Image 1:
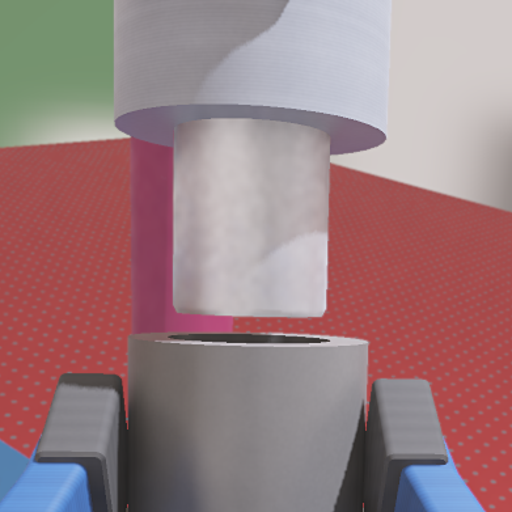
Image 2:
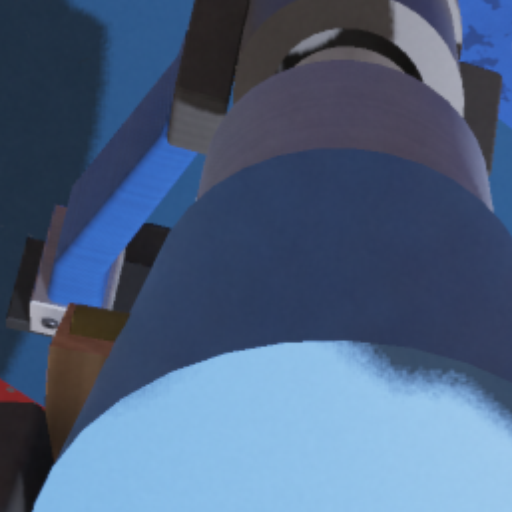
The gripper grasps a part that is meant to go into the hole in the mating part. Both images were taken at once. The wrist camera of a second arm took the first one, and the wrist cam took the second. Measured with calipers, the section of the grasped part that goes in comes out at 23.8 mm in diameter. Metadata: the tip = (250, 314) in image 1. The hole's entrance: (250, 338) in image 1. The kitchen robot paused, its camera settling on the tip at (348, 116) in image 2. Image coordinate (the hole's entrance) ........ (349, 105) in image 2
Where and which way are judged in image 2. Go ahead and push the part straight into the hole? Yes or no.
Yes. It's lined up and straight, so slide it straight in.
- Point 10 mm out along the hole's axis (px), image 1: (251, 274)
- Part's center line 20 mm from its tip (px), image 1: (252, 184)
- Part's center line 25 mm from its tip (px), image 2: (347, 190)
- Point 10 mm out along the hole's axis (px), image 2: (348, 133)
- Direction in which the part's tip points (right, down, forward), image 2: [-0.07, -0.65, 0.76]
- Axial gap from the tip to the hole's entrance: 3.8 mm
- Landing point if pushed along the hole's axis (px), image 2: (349, 106)
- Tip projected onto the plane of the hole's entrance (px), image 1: (249, 338)
